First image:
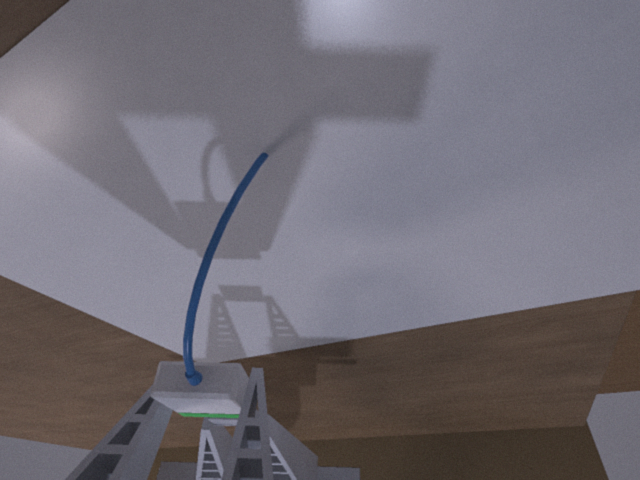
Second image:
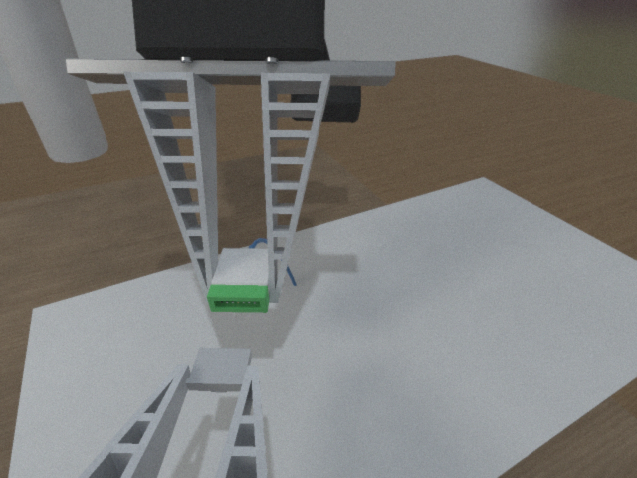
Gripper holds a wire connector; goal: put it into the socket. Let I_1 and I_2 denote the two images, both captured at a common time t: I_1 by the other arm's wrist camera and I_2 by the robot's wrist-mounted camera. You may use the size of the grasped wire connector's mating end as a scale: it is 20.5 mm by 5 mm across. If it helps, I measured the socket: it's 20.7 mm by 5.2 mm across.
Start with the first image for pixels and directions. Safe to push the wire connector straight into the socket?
Yes. It's lined up and straight, so push it straight in.
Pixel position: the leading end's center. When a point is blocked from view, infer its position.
(231, 413)
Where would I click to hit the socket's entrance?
(219, 402)
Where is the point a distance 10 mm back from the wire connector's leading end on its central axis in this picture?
(235, 417)
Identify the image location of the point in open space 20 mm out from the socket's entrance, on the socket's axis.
(230, 411)
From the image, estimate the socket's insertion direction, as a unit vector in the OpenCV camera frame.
[0.00, -0.57, -0.82]
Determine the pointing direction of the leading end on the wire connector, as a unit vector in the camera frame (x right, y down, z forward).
[0.01, -0.57, -0.82]
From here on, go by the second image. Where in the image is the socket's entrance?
(237, 304)
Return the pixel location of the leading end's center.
(226, 350)
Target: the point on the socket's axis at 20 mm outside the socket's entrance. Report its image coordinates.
(228, 342)
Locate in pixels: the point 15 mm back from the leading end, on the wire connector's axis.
(217, 386)
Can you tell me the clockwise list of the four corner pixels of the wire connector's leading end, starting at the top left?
(199, 346), (250, 347), (252, 354), (202, 353)
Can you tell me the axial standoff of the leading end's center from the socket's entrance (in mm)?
24.0 mm
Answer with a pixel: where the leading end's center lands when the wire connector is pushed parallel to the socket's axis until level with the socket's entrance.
(237, 304)
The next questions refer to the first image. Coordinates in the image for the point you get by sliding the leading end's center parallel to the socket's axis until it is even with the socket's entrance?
(219, 402)
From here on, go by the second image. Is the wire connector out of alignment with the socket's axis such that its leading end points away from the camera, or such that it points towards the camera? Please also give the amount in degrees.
Towards, 0.1°
